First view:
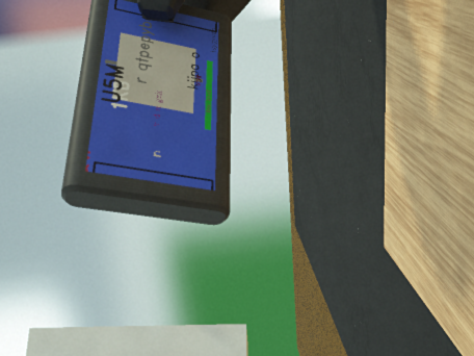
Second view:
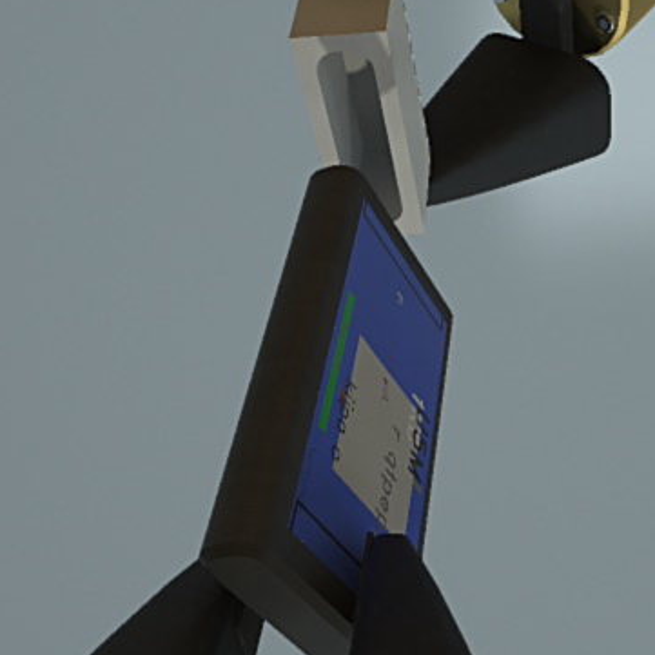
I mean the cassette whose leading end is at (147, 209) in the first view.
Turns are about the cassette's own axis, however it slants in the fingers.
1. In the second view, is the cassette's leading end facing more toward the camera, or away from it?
away

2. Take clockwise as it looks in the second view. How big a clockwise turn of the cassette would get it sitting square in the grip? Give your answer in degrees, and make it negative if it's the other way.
20.1

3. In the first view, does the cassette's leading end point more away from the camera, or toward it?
toward

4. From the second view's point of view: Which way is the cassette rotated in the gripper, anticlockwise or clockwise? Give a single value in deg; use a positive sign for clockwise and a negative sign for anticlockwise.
-20.1
